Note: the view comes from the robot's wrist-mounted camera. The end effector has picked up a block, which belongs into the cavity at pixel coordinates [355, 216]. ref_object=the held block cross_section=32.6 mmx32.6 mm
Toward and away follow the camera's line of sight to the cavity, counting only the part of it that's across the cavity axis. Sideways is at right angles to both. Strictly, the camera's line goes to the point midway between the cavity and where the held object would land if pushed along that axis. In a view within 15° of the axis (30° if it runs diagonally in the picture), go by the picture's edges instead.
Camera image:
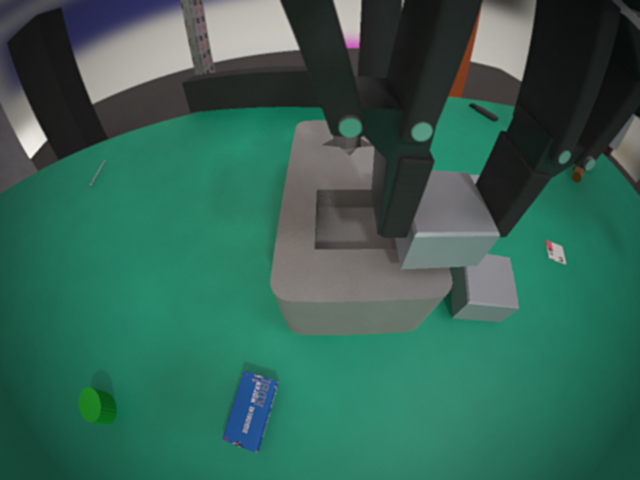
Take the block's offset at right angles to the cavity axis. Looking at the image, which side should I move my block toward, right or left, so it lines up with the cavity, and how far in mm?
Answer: Left, 33.4 mm

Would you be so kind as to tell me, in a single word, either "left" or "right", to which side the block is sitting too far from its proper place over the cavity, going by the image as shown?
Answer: right

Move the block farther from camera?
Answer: Yes

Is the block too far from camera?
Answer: No
